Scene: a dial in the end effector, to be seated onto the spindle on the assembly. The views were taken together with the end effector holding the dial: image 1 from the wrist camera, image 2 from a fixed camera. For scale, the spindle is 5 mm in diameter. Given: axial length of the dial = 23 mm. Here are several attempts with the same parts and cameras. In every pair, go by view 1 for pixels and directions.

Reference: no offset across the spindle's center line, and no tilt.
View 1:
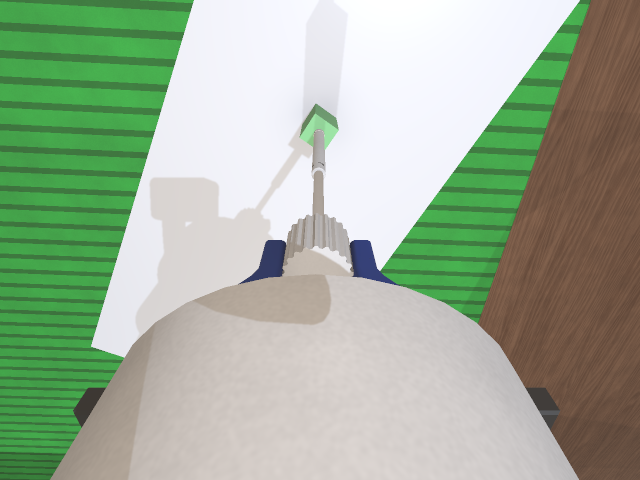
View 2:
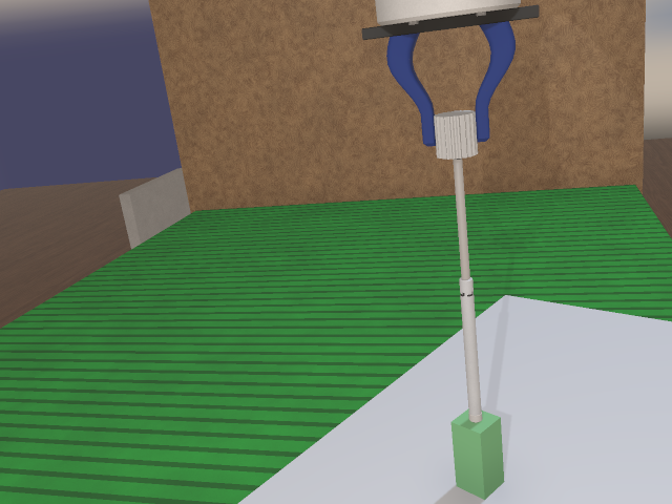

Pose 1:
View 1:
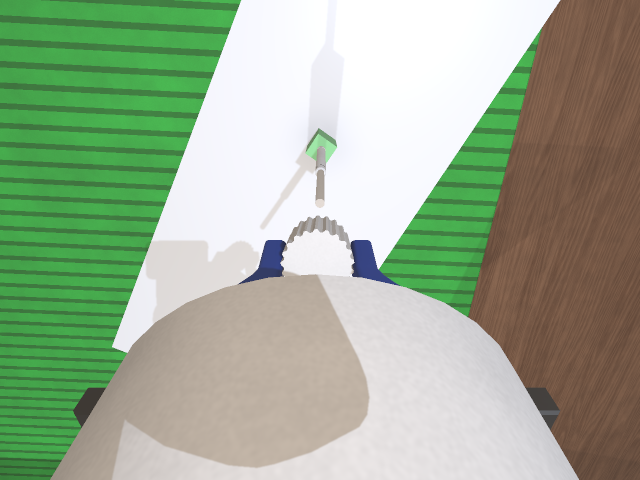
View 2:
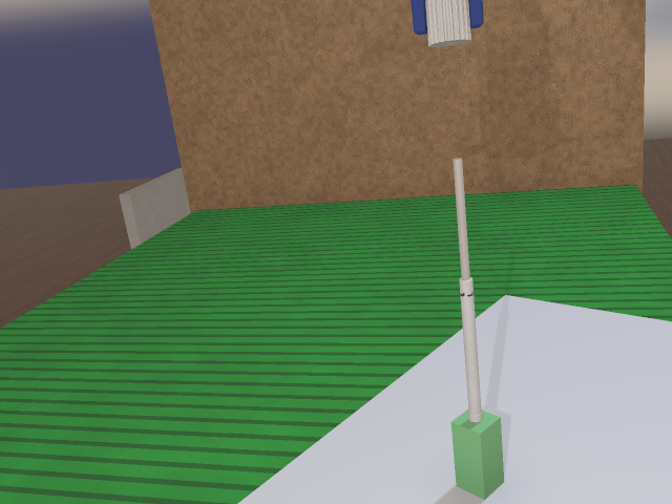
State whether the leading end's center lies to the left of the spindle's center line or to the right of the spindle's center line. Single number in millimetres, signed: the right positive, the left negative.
0.0
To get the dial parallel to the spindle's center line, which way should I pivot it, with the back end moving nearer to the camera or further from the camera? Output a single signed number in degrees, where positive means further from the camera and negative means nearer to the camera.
9
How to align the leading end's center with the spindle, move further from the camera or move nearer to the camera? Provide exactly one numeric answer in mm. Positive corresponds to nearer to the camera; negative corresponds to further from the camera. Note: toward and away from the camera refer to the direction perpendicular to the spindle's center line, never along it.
-3.2
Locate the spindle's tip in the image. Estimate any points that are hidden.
(319, 203)
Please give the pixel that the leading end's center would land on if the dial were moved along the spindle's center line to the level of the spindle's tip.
(320, 197)

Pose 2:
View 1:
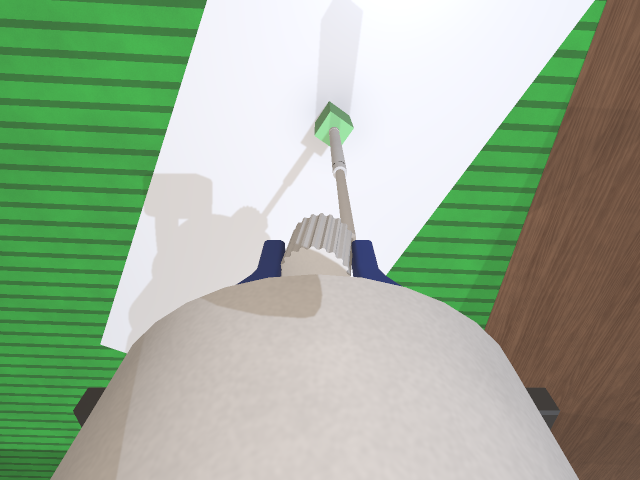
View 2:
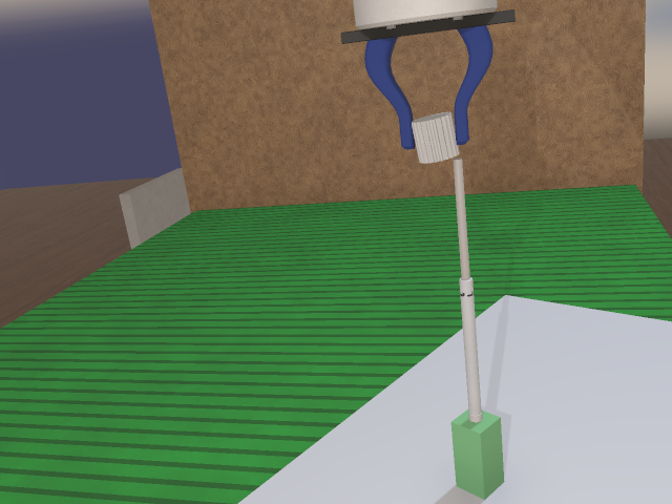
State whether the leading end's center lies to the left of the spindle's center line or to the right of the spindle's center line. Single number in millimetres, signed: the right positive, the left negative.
-9.8
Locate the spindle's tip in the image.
(349, 238)
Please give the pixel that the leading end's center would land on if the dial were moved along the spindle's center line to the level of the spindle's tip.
(322, 238)

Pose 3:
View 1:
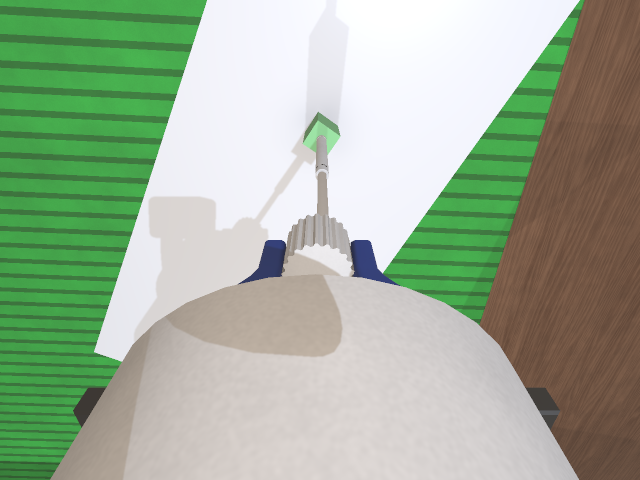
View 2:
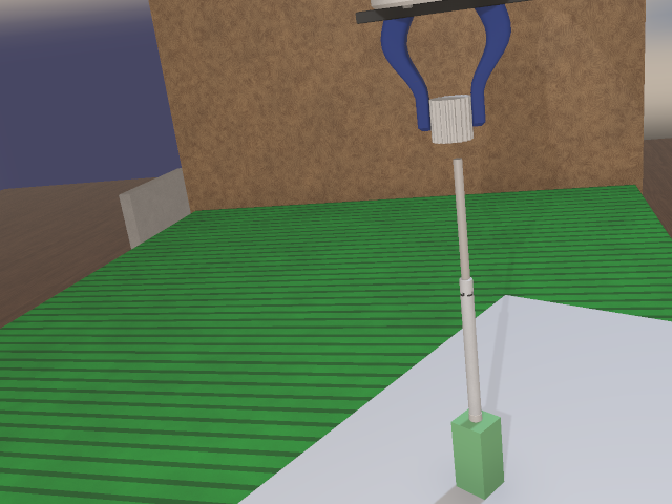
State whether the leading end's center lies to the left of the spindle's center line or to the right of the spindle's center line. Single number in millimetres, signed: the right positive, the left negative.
-1.9
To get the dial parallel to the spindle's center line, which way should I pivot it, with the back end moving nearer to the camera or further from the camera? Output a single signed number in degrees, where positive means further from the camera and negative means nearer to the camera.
0
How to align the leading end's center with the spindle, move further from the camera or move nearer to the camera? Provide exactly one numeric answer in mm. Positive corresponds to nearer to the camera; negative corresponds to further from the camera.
-0.4
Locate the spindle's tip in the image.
(323, 229)
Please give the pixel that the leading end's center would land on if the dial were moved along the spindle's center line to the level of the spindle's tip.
(318, 229)
